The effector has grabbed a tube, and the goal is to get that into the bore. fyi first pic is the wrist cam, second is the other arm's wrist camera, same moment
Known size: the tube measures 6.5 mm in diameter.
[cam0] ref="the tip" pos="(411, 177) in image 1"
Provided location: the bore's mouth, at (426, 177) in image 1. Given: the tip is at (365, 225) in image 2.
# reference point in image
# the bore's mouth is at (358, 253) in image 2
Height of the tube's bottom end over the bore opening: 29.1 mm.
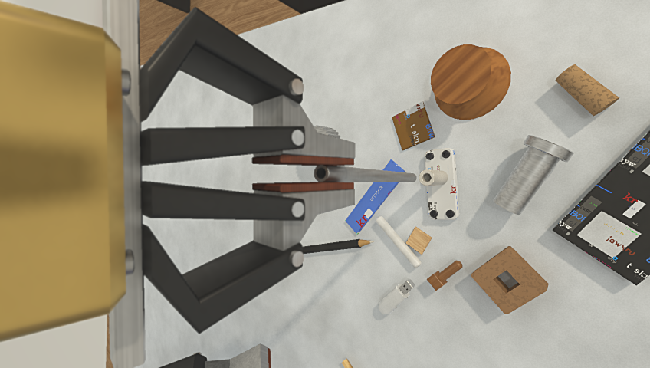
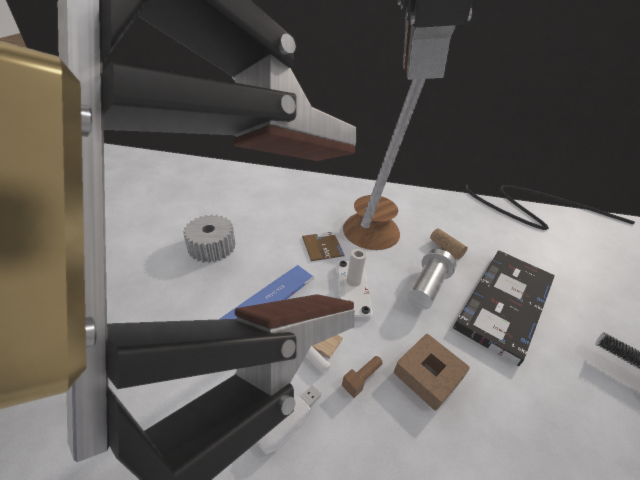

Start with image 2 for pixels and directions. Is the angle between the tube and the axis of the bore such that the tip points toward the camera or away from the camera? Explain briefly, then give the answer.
If it were straight, the tube would be seen about 52° from end-on
It's seen about 55° from end-on
Its rear end leans 55 - 52 = 3° away from the camera, so its tip points toward the camera
So: Toward
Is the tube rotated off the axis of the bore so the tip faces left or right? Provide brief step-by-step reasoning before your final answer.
Tip at (365, 225)
50 mm back along its center line: (387, 165)
If it were straight, that would be at (375, 164)
The difference has a component of 11.3 px right
At about 1.57 px/mm, that's 11.3 / 1.57 = 7.2 mm
Its rear end leans asin(7.2 / 50) = 8° that way, so its tip points left
So: Left
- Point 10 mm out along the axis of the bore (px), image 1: (421, 177)
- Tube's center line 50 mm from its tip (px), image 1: (387, 176)
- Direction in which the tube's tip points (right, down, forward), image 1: [0.52, 0.00, 0.85]
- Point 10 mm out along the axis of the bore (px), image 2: (360, 244)
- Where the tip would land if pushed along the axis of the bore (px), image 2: (359, 253)
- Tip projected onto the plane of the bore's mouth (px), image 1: (427, 177)
